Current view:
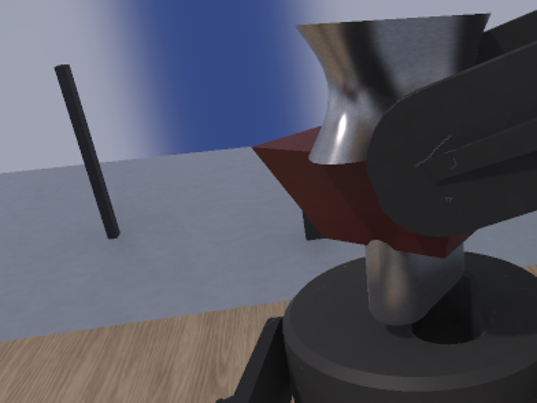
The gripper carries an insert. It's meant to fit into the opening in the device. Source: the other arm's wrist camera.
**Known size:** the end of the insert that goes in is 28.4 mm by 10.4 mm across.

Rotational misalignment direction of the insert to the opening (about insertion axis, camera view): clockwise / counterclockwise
clockwise
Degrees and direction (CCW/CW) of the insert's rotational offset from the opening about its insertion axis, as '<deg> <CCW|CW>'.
29 CW
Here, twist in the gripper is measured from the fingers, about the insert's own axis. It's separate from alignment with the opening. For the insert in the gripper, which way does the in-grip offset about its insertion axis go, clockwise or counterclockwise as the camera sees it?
clockwise
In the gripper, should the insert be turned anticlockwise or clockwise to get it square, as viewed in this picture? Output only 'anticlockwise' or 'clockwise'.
anticlockwise
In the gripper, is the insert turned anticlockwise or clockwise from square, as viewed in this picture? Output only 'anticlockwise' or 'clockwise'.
clockwise
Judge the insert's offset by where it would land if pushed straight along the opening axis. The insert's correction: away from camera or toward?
Away from the camera.
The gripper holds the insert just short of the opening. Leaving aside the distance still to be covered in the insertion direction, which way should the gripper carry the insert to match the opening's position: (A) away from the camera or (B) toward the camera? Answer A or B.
A
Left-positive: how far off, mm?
4.9 mm
